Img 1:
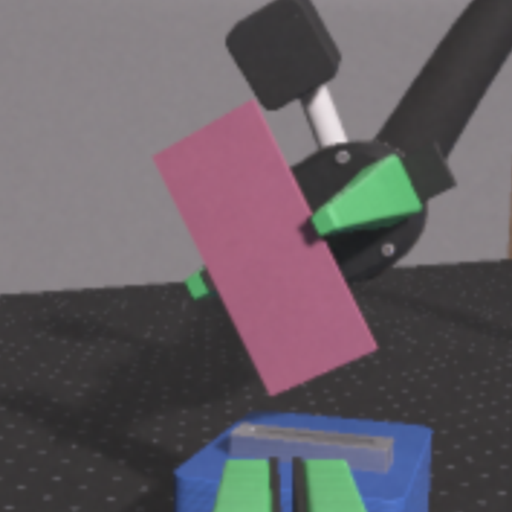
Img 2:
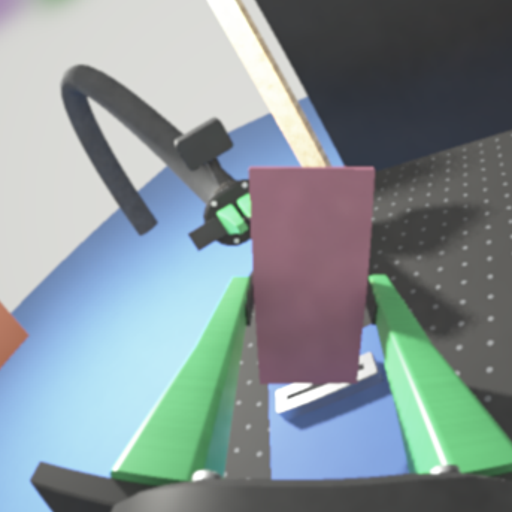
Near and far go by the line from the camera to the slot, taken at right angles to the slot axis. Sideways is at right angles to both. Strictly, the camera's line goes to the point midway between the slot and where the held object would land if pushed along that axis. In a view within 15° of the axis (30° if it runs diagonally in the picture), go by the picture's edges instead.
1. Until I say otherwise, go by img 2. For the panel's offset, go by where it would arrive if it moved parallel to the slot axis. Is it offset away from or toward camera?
Toward
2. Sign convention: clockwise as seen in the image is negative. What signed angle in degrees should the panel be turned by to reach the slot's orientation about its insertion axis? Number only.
3
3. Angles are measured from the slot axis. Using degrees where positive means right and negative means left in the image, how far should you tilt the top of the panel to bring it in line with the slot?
-28°
